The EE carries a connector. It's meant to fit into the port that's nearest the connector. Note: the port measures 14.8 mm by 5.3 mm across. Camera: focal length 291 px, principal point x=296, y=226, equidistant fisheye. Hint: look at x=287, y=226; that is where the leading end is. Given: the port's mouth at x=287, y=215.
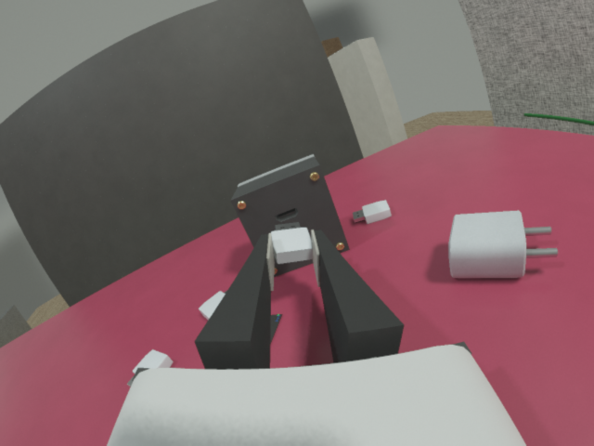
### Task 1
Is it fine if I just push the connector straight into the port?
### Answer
Not yet. Swing the connector's rear end 6 degrees left and 9 degrees toward the camera, pivoting on its leading end. Turn it 18 degrees counterclockwise, as seen from its rear end. Move the connector 1.4 mm toward the camera. Then guide it straight in.
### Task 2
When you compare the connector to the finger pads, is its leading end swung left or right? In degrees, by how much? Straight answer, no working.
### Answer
left, 6 degrees
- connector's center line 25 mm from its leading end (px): x=293, y=251
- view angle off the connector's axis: 32 degrees
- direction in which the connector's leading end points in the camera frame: [-0.16, -0.51, 0.85]
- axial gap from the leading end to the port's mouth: 15.1 mm
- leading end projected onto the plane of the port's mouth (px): x=286, y=217
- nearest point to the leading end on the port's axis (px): x=287, y=224
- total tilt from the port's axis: 11 degrees
